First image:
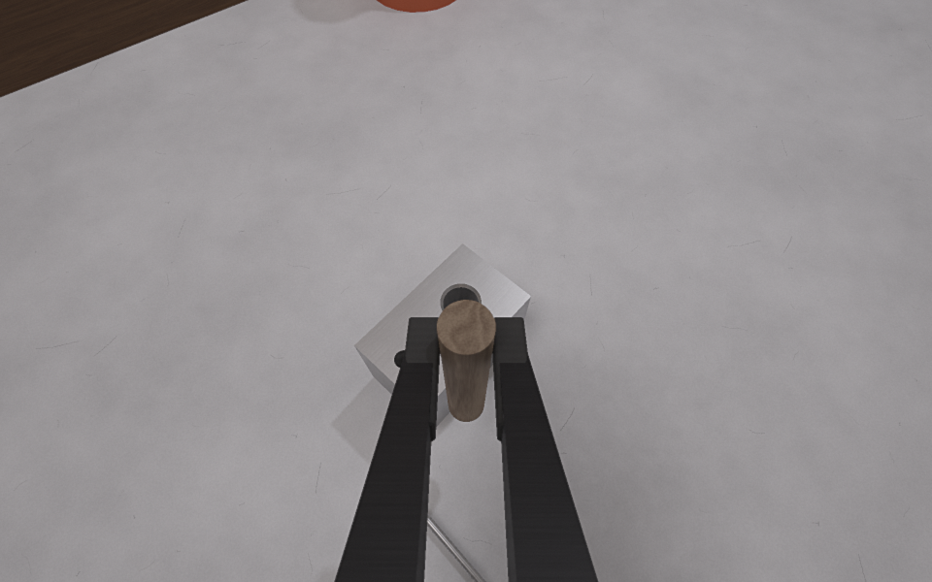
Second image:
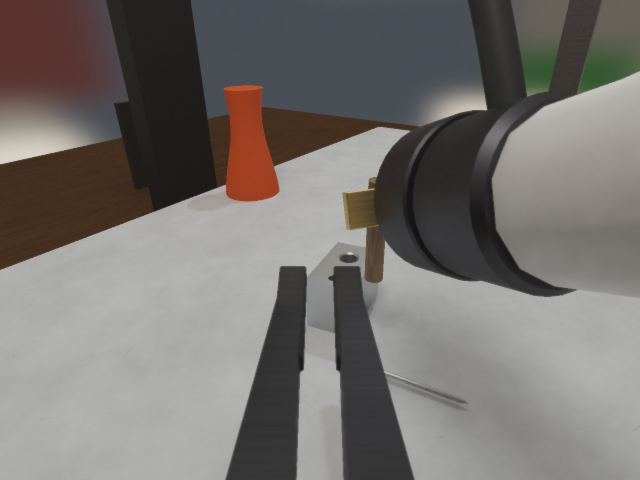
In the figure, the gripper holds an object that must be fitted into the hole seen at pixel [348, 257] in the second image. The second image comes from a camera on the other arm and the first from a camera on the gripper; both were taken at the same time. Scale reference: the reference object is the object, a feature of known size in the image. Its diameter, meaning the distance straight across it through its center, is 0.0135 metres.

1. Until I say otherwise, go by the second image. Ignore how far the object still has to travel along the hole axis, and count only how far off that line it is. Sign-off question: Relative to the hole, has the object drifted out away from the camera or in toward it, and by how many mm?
In toward the camera, 40.1 mm

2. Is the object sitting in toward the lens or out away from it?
in

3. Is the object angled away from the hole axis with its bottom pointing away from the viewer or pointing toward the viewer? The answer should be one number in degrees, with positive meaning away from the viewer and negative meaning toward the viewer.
0

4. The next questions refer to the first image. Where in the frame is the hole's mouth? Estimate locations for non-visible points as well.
(460, 302)

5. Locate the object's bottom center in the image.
(466, 403)

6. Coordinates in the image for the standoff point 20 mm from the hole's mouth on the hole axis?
(460, 280)

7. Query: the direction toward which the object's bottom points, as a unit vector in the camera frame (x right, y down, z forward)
[0.00, 0.45, 0.89]

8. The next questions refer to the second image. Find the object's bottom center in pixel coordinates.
(373, 277)

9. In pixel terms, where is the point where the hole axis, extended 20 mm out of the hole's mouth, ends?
(349, 236)

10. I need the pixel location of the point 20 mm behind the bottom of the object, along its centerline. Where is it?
(374, 254)

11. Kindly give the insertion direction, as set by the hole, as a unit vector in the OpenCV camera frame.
[0.02, 0.88, 0.47]

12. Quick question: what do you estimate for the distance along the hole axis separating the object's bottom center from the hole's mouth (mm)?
6.8

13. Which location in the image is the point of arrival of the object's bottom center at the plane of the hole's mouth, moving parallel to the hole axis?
(373, 285)

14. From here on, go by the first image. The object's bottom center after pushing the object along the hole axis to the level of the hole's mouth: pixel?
(466, 407)
